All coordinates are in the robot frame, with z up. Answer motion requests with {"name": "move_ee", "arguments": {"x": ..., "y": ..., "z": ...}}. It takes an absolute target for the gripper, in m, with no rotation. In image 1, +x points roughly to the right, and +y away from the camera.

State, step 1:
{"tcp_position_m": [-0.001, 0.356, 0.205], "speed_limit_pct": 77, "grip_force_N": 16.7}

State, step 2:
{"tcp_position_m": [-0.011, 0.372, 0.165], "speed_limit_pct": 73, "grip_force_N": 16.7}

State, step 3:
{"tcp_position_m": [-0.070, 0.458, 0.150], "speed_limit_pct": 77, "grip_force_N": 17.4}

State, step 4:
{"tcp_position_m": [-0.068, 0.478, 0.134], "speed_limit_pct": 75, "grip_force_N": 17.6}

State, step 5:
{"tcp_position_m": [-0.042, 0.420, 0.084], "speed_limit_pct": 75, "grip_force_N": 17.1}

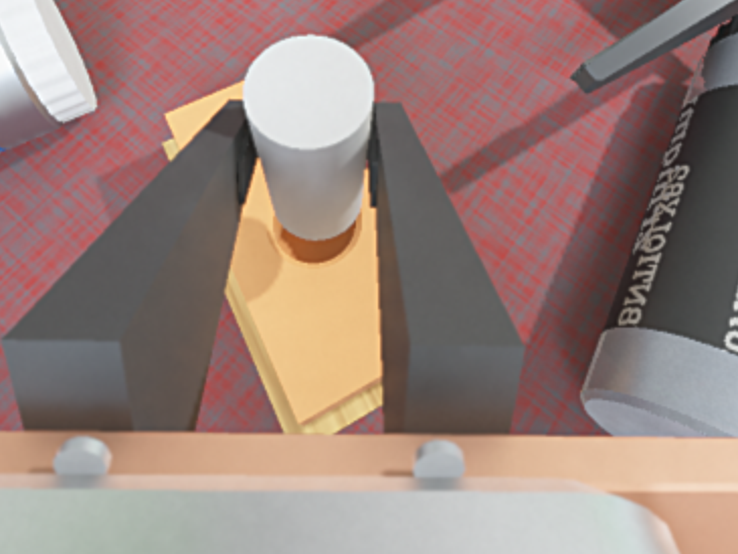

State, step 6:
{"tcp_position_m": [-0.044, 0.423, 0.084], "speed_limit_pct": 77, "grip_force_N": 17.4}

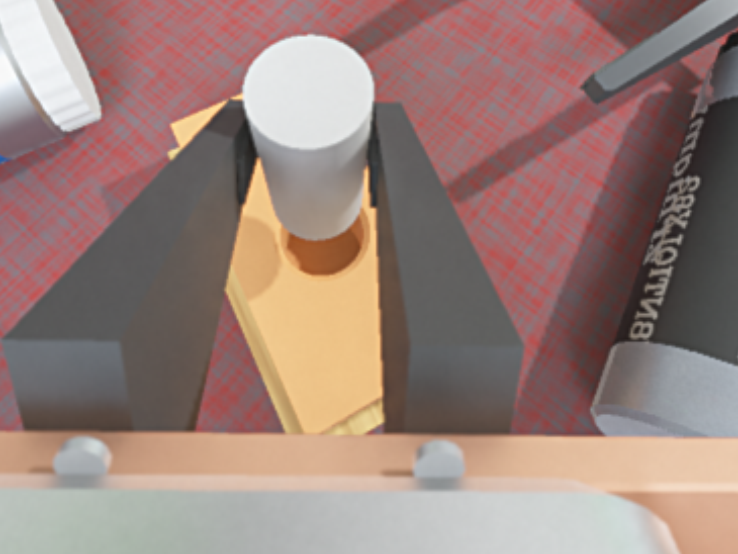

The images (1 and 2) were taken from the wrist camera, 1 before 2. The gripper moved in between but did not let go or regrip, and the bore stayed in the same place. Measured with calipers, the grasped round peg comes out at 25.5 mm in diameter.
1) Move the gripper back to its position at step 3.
{"name": "move_ee", "arguments": {"x": -0.070, "y": 0.458, "z": 0.150}}
